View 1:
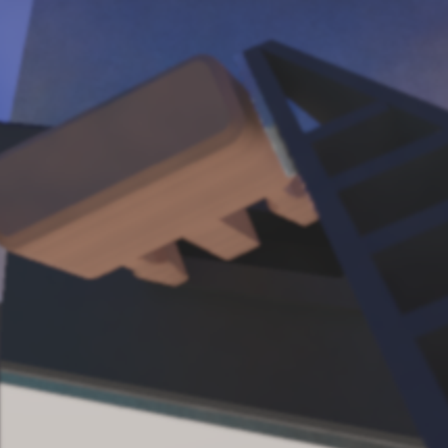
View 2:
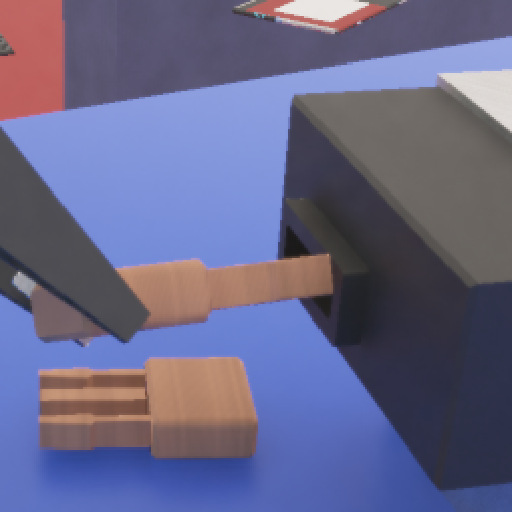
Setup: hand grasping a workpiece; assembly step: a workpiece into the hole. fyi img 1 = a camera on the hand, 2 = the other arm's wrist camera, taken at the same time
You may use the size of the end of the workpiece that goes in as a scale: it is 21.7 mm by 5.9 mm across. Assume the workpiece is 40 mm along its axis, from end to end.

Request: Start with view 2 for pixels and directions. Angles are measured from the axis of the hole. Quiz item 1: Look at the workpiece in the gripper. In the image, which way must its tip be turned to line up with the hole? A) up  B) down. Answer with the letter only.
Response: B
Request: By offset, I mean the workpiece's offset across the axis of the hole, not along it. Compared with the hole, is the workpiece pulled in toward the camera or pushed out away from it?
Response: Pulled in
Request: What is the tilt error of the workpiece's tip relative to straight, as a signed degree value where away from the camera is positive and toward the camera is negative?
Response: +8°
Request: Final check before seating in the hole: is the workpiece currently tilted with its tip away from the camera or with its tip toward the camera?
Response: It is tilted with its tip 8° away from the camera.
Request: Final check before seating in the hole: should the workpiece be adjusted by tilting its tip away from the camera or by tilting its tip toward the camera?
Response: It should be adjusted by tilting its tip 8° toward the camera.
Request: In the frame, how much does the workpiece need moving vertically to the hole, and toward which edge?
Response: 1.3 mm, toward the top edge
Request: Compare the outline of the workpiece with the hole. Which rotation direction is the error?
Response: Counterclockwise
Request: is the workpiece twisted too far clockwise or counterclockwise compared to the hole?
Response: counterclockwise
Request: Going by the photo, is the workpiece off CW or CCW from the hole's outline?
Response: It's off 29° CCW.
